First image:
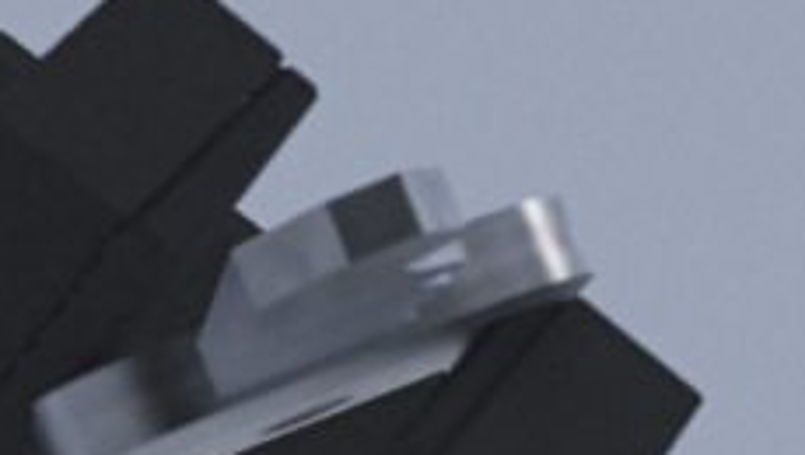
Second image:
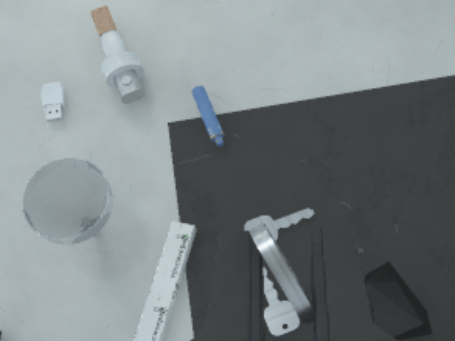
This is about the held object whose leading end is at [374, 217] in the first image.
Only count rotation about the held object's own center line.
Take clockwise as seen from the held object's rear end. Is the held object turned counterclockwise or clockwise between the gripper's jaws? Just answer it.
Counterclockwise

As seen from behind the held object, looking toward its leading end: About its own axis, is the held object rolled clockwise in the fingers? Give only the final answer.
No
